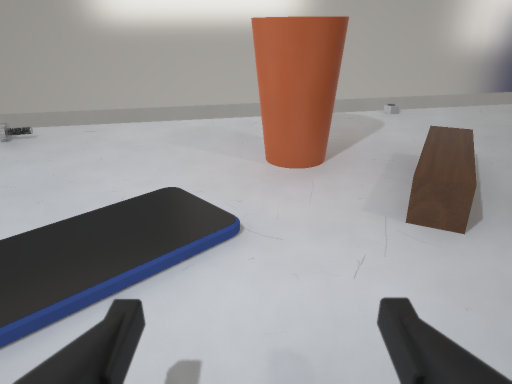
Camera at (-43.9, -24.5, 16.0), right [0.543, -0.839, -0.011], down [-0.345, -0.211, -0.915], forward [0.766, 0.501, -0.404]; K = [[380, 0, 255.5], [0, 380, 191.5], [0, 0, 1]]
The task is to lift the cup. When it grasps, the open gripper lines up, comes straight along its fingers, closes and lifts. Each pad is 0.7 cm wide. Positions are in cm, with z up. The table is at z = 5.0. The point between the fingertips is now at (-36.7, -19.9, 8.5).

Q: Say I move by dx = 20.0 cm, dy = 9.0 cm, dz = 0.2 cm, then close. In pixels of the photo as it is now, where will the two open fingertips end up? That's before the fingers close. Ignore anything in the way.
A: (257, 124) and (340, 123)

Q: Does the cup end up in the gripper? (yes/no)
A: no
